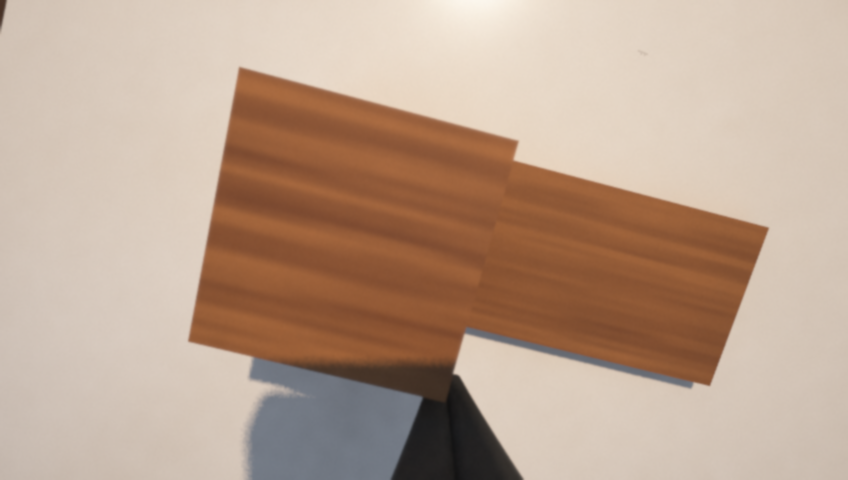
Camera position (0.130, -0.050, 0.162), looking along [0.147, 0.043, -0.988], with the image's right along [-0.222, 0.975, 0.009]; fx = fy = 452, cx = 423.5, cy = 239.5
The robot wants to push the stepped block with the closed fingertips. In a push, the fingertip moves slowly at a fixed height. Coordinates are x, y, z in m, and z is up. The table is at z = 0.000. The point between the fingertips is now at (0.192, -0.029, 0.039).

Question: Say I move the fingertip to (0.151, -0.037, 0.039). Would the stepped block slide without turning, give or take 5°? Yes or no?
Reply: No
